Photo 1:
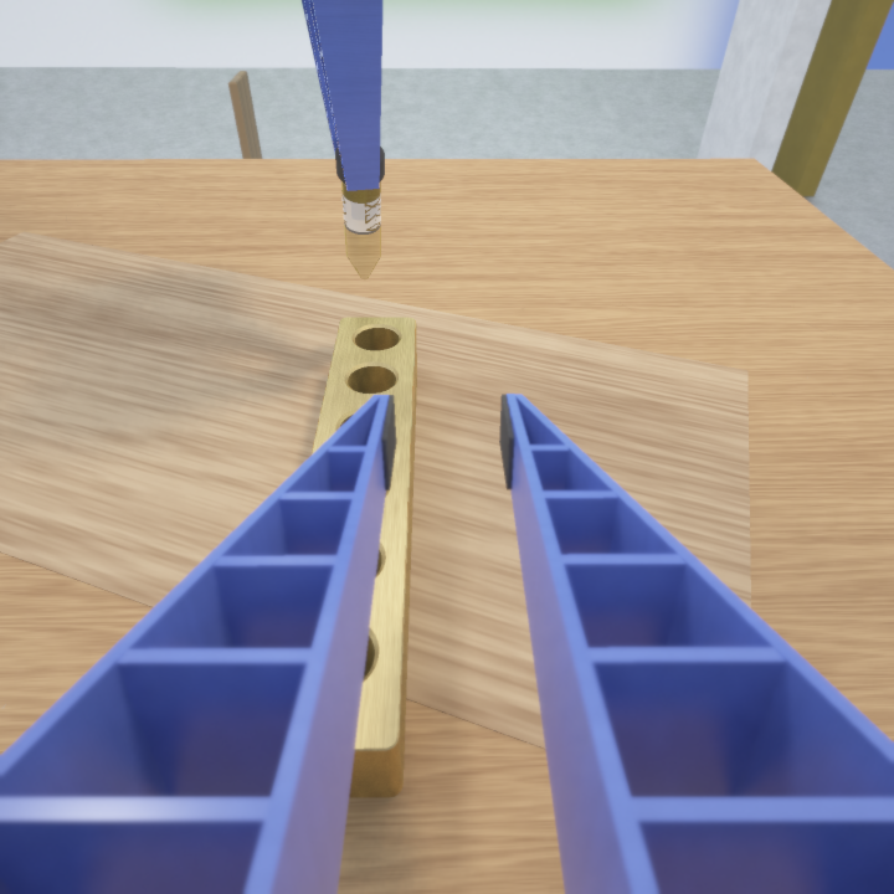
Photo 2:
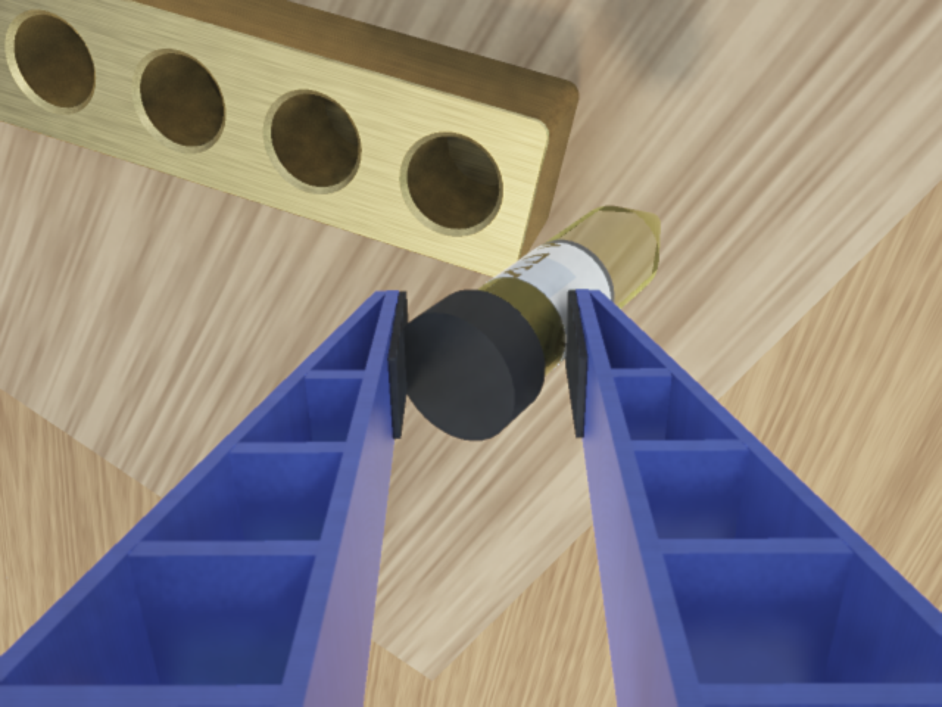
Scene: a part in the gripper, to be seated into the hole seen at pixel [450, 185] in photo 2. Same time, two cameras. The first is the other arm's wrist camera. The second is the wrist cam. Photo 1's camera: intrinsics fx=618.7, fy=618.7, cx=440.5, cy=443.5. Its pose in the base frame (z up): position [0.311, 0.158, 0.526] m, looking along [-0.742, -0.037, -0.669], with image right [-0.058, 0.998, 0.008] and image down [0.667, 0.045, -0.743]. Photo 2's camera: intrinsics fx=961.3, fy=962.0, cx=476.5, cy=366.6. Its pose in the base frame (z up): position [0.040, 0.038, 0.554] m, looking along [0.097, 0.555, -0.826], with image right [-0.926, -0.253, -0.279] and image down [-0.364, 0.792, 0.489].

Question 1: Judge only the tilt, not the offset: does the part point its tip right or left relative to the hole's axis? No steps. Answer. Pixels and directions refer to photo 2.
right
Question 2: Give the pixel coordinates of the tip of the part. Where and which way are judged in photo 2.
(650, 223)
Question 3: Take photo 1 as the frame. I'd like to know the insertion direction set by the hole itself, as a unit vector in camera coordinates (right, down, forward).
[-0.01, 0.74, 0.67]
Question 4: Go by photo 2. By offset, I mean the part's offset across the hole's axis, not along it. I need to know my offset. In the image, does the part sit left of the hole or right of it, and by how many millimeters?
Right of it, 41 mm
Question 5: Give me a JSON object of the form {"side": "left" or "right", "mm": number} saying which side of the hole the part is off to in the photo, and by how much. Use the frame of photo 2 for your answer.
{"side": "right", "mm": 41}
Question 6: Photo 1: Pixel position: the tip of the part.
(364, 276)
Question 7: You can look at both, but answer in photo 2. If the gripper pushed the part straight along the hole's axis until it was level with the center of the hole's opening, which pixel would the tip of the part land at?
(656, 207)
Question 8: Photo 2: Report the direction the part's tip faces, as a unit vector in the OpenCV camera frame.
[0.55, -0.43, 0.72]
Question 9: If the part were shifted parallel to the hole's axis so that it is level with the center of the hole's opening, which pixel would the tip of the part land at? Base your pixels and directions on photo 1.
(365, 292)
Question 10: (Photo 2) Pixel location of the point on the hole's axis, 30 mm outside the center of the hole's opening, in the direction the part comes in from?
(399, 242)
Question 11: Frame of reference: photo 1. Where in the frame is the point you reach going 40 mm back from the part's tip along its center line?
(362, 206)
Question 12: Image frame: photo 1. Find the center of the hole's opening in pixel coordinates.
(376, 336)
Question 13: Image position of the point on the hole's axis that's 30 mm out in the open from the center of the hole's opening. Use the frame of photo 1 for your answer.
(372, 274)
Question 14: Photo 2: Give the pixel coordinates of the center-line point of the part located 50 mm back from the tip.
(508, 334)
